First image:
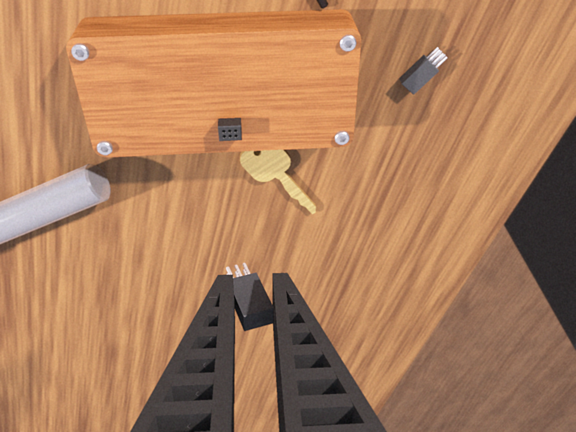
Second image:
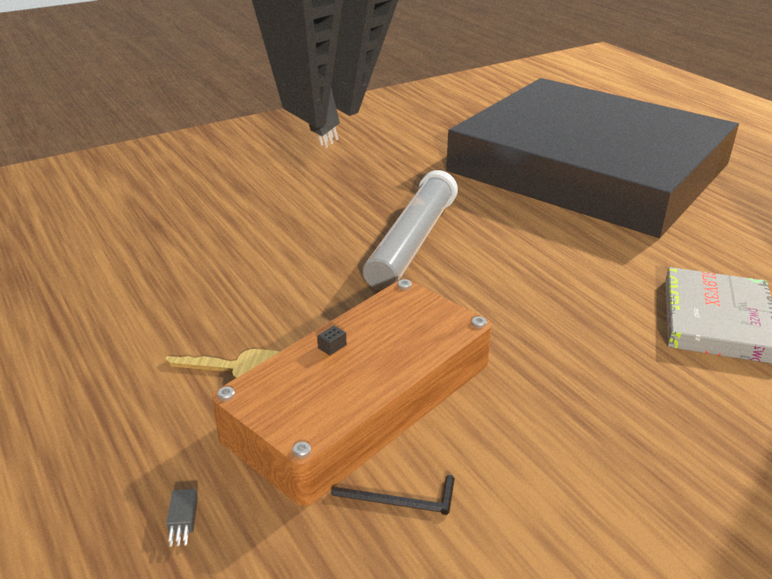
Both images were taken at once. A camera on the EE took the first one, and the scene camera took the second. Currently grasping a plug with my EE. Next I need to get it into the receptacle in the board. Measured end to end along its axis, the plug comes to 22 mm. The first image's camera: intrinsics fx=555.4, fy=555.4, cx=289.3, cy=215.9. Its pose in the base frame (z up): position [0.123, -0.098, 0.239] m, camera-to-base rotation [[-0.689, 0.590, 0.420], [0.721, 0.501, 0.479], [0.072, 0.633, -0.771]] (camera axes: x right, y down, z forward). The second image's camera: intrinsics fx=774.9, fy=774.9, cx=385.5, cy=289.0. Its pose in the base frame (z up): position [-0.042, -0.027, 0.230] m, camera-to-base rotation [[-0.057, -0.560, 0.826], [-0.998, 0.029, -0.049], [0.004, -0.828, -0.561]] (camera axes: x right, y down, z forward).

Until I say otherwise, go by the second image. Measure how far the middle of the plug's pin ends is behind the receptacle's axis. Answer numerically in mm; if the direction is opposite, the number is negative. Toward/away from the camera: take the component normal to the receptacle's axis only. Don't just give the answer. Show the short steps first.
The second image: tip at (329, 141), receptacle at (331, 333)
The first image: tip at (236, 269), receptacle at (230, 133)
Let g be the gap along the axis, d the offset away from the second image's camera, and s the offset to the right in the second image
s ≈ 2.2 mm
In the second image it looks 67.1 mm out along the axis: 0.8 g + 0.61 d = 67.1
In the first image it looks 2.6 mm across the axis (right is positive): -0.61 d - 0.79 s = 2.6
Solving: g = 89.3 mm, d = -7.1 mm
Answer: -7.1
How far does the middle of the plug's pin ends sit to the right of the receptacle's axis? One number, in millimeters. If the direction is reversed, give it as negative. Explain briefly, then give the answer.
Tip at (329, 141), receptacle at (331, 333)
Gap along the axis ≈ 89.9 mm
Pushed straight in, it lands at (337, 343)
Its miss has a component of 5.3 px to the right
Scale that way ≈ 2.39 px/mm
Offset = 5.3 / 2.39 = 2.2 mm
Answer: 2.2
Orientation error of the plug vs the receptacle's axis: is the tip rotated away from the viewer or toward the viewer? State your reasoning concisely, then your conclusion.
If it were straight, the plug would be seen about 67° from end-on
It's seen about 54° from end-on
Its back end leans 67 - 54 = 13° toward the viewer, so its tip points away from the viewer
Answer: away
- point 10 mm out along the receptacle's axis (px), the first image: (229, 146)
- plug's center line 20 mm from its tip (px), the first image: (257, 315)
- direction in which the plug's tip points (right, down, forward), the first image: [-0.36, -0.56, 0.75]
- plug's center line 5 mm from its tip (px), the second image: (326, 130)
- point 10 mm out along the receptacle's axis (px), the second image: (330, 314)
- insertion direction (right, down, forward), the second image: [0.00, 0.83, 0.56]
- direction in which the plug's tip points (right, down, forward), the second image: [0.16, 0.66, 0.74]
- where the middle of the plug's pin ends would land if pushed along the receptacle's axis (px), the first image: (236, 119)
